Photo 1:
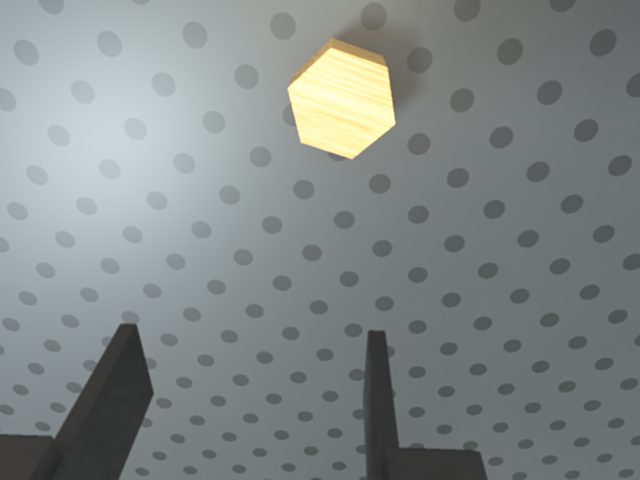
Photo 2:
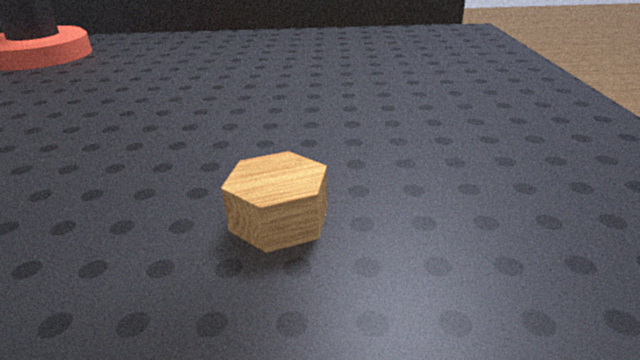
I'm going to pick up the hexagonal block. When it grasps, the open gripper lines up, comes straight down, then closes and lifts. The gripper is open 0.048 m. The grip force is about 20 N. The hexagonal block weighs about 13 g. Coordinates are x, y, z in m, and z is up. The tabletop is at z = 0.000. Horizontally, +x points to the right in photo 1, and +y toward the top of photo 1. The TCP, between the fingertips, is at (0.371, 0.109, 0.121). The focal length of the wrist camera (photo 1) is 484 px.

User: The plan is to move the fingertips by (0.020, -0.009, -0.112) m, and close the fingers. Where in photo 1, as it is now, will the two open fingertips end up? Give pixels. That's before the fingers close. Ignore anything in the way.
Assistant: (285, 182) and (397, 184)

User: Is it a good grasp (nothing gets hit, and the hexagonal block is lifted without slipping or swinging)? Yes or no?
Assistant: No
